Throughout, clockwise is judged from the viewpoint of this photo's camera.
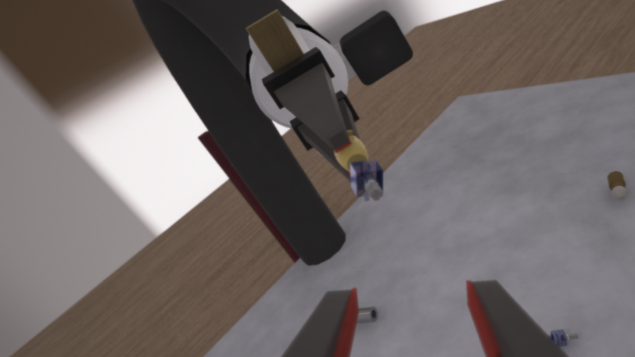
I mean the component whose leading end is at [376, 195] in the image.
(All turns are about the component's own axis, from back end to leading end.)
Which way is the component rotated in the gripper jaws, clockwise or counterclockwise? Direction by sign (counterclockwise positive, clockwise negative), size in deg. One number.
-27

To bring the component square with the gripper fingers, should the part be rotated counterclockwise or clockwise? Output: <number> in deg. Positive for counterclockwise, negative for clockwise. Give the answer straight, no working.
+27

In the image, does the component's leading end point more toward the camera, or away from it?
toward
